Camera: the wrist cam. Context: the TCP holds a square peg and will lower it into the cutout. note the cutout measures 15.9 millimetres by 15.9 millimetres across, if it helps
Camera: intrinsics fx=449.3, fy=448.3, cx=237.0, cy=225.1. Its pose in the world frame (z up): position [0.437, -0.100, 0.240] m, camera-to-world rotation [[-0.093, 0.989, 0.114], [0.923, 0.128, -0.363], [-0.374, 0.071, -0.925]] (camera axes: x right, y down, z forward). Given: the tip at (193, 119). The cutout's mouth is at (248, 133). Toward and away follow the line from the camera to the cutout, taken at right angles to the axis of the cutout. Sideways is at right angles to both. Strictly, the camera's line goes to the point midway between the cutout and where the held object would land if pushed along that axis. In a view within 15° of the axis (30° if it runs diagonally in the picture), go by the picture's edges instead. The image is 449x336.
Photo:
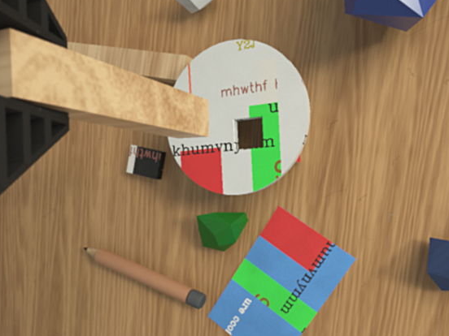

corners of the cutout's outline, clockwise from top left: (233, 119), (261, 116), (263, 146), (235, 149)
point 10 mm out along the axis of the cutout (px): (241, 130)
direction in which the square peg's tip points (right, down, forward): [0.42, -0.08, 0.90]
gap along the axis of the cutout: 56.3 mm
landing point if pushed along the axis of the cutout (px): (242, 135)
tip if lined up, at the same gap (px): (200, 117)
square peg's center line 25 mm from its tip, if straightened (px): (161, 109)
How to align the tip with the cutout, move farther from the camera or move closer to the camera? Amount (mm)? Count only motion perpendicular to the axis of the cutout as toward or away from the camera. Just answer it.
3.0 mm closer
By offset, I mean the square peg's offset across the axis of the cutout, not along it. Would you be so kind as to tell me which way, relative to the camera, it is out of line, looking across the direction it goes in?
Away from the camera
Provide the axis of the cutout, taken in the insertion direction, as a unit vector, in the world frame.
[0.00, 0.00, -1.00]
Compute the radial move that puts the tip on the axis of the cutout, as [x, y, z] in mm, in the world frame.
[-1.2, 3.4, 0.0]
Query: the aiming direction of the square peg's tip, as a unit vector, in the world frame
[-0.02, 0.05, -1.00]
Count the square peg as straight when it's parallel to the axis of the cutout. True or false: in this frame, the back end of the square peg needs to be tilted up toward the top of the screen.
True
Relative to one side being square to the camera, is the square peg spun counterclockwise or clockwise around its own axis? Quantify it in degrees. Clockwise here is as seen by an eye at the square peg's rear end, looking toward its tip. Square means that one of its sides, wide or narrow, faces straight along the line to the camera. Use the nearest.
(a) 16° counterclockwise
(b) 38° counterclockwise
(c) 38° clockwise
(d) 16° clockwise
a
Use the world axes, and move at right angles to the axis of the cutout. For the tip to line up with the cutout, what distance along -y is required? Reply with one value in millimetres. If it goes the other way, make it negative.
-3.4
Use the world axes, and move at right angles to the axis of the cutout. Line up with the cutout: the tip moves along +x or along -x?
-x
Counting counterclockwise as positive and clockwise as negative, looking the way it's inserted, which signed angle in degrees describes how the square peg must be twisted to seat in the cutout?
3°
